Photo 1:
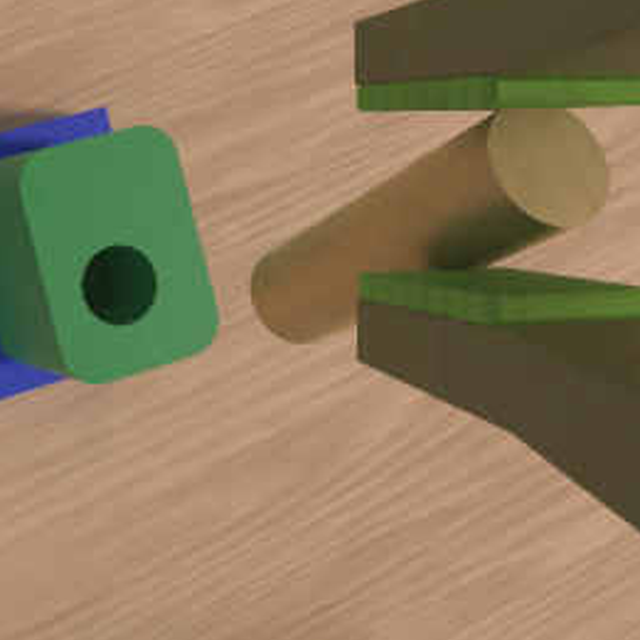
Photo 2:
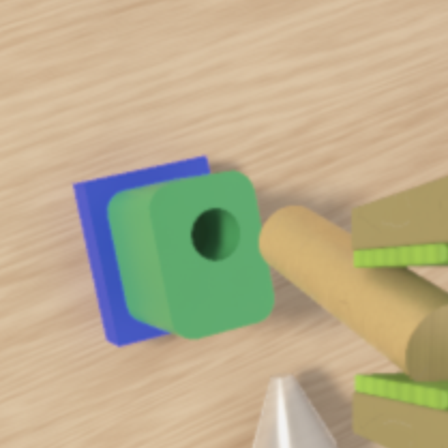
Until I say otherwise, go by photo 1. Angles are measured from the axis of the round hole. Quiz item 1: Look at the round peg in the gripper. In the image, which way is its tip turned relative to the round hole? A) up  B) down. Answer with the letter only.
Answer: B

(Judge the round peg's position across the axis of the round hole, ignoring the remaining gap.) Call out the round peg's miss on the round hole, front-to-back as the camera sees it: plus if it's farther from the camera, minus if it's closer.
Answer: +4.5 mm

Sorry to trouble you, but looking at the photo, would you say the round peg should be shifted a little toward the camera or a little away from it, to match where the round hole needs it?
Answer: toward
